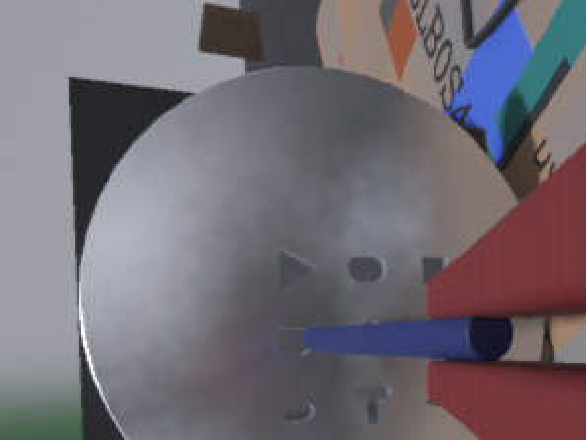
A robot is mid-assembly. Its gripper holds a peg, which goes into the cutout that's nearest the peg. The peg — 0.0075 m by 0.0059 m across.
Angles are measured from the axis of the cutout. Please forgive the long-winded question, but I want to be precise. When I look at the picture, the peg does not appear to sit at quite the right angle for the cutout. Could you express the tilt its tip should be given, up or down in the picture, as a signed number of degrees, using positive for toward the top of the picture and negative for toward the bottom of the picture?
-2°
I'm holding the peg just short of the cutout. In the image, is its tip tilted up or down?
Up
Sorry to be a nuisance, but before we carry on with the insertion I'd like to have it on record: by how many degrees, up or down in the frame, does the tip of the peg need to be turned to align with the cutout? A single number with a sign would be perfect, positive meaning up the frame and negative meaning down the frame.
-2°
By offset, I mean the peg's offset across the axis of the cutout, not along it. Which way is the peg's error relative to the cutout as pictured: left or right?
Right
